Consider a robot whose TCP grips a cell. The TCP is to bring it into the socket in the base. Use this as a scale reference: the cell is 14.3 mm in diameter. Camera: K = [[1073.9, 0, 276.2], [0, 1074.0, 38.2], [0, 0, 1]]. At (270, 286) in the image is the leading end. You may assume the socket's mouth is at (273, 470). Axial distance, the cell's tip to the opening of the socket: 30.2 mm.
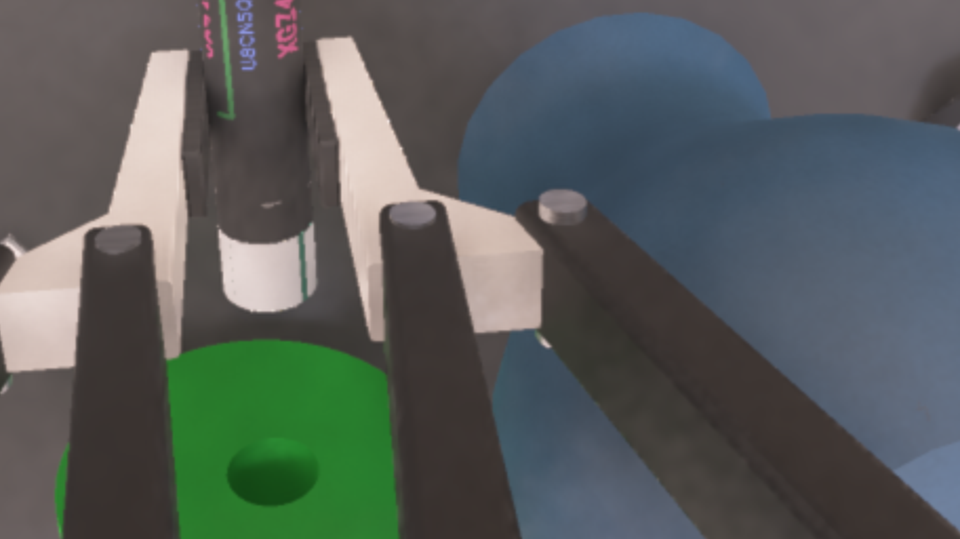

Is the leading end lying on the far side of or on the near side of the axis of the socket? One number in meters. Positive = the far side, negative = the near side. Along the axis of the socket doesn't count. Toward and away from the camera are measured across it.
0.0064

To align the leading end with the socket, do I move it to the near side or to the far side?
near side

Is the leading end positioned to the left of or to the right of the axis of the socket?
right

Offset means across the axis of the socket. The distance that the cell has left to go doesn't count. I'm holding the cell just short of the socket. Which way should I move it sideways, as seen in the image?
Left.

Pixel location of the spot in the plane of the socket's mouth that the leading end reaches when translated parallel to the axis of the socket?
(282, 441)

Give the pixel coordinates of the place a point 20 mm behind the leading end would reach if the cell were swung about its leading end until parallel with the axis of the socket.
(261, 171)

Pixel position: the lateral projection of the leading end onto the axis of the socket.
(259, 311)
